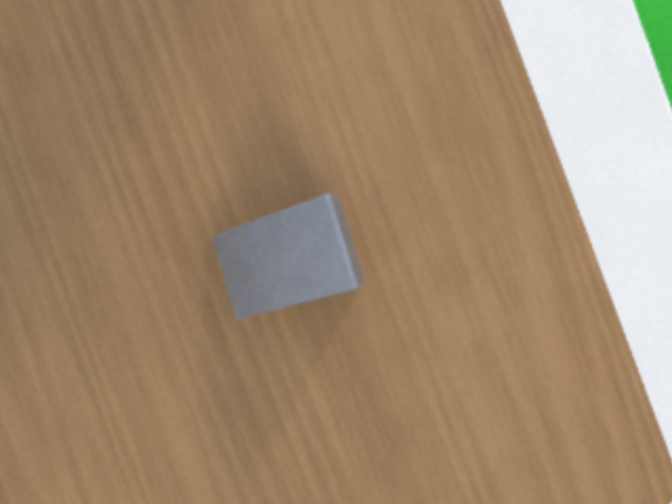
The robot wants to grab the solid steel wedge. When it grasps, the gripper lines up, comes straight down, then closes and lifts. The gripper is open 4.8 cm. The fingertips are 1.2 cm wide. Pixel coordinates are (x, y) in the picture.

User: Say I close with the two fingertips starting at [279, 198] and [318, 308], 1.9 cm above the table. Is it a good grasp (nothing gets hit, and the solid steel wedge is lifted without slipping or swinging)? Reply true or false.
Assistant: true
